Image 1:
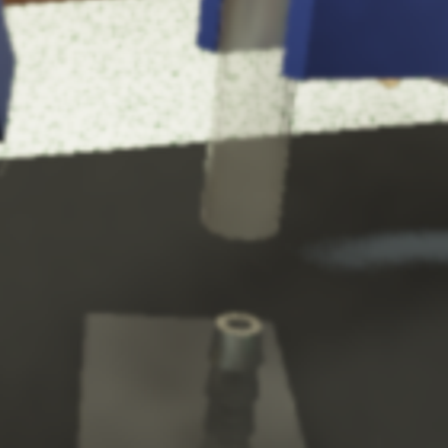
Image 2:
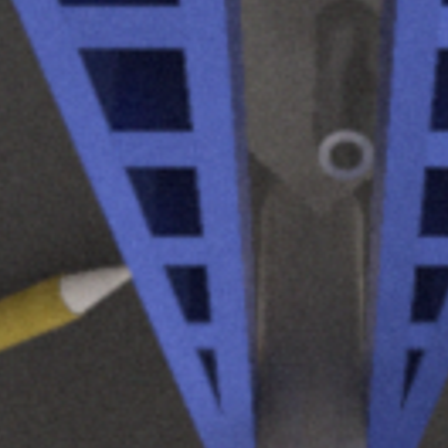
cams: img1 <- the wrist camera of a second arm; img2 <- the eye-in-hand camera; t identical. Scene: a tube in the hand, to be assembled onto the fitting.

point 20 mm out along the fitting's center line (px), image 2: [345, 271]
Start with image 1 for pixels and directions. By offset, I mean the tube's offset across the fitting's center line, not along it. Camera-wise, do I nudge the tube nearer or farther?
nearer
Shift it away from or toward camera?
Toward
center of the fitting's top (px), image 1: [239, 324]
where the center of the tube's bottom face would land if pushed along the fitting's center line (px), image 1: [230, 309]
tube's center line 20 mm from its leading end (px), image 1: [254, 96]
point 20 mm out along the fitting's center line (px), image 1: [252, 200]
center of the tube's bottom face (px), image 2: [311, 214]
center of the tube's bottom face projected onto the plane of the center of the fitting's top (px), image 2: [313, 133]
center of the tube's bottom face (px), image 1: [239, 226]
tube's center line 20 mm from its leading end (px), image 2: [311, 341]
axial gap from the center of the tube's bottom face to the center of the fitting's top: 14.1 mm
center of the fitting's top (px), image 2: [346, 155]
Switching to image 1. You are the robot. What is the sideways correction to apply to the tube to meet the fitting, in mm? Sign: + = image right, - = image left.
+1.6 mm
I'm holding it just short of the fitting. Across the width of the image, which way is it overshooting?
To the left.
